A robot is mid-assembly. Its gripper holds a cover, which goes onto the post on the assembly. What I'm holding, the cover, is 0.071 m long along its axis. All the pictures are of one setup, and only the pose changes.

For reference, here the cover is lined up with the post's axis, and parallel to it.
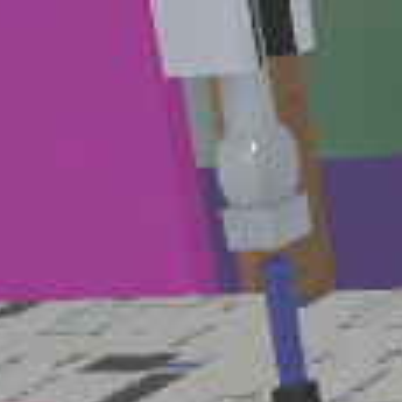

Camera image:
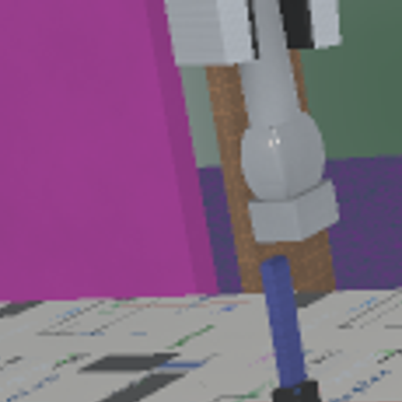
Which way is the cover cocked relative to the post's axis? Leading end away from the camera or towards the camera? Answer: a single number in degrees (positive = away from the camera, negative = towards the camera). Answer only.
2
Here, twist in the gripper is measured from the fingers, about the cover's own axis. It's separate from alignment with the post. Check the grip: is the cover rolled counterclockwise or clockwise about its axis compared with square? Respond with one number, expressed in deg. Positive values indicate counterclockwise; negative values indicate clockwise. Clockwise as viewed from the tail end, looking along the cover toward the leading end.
20
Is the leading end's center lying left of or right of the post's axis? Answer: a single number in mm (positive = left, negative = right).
-7.5
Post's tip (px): (273, 258)
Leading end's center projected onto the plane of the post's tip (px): (302, 257)

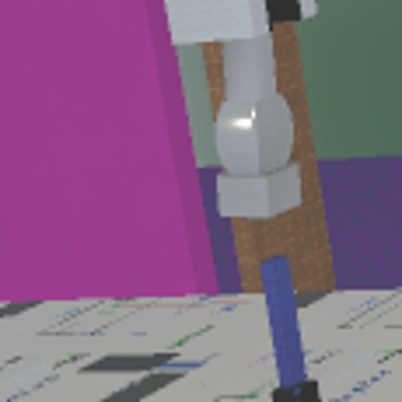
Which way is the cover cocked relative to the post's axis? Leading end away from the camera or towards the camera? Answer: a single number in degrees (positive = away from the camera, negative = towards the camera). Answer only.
1
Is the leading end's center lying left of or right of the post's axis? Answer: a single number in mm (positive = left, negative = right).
1.1
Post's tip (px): (273, 258)
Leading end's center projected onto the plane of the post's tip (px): (268, 256)

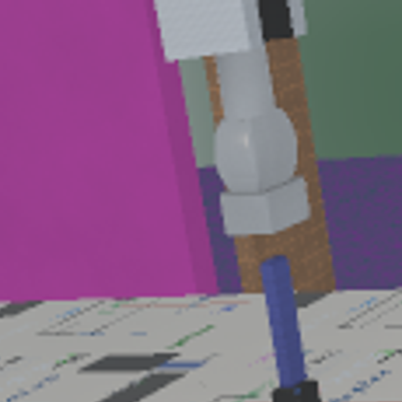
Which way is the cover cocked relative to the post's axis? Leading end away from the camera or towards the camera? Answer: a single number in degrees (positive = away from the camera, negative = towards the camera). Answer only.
0
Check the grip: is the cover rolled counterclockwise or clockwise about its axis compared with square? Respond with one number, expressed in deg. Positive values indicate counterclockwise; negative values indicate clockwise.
-10
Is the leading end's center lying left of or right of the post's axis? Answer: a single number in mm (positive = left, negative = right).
-0.1
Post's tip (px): (273, 258)
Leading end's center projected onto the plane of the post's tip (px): (273, 258)

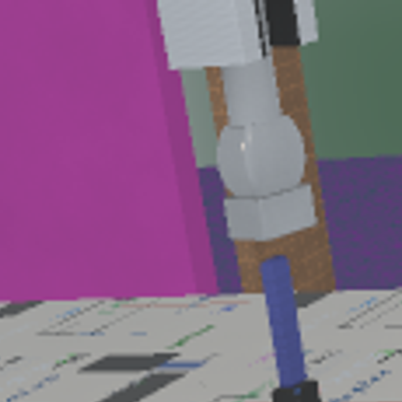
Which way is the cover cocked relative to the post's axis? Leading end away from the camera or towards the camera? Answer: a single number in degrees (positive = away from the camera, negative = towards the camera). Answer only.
0
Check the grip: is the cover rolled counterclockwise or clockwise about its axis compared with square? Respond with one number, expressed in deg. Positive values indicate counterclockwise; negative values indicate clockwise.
-13
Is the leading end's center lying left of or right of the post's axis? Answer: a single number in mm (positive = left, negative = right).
-1.1
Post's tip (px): (273, 258)
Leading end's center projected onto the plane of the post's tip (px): (276, 252)

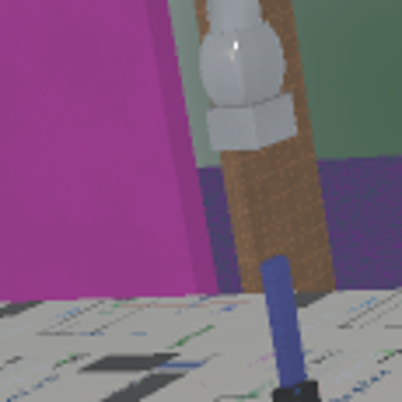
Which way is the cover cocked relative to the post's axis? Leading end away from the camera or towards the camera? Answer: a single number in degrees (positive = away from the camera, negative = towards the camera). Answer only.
0
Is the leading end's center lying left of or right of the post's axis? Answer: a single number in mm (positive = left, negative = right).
-0.1
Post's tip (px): (273, 258)
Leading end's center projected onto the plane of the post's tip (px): (273, 258)

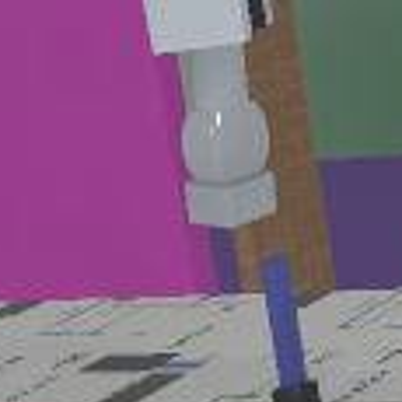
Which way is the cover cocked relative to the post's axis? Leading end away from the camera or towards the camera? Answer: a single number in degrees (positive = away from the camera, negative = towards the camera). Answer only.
4
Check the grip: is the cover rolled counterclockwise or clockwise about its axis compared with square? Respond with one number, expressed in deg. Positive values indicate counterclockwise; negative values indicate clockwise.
-29
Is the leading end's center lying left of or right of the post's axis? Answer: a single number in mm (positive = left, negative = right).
8.6
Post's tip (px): (273, 258)
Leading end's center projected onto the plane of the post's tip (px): (240, 261)

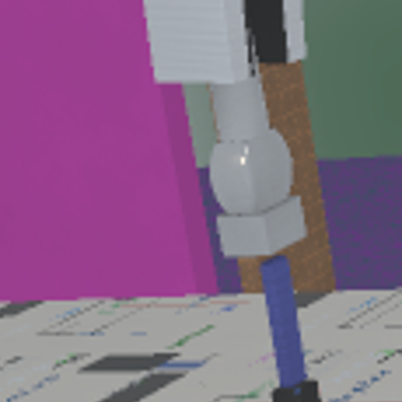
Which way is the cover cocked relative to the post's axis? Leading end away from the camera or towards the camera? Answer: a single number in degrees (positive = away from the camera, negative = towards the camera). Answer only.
1
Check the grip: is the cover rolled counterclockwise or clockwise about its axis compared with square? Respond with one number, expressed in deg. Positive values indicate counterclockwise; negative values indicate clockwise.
0
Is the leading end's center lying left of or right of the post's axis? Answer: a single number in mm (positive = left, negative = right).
1.5
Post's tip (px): (273, 258)
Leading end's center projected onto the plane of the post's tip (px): (267, 260)
